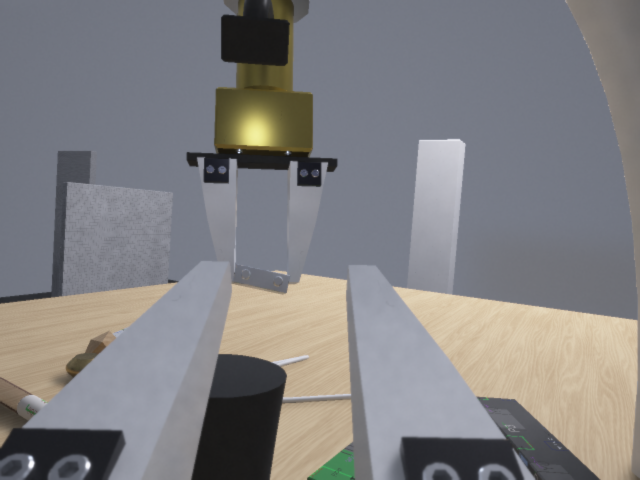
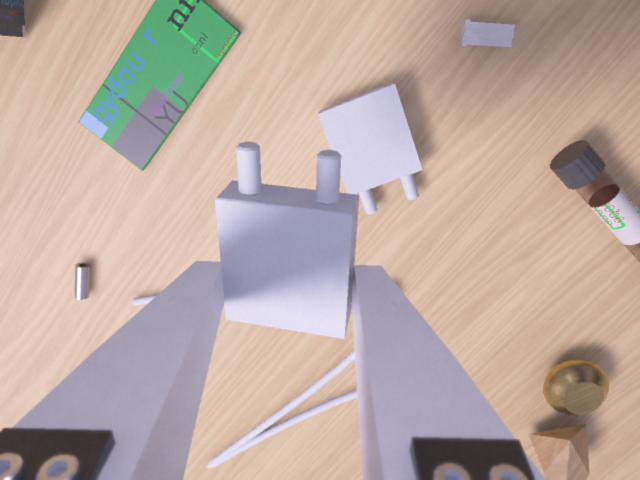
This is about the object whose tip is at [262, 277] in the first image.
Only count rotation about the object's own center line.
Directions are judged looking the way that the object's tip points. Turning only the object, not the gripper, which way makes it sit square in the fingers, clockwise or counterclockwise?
Clockwise
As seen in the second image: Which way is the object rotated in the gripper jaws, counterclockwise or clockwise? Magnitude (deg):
Clockwise, 12°
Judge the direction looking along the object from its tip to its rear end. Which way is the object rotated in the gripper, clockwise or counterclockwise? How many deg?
Clockwise, 12°
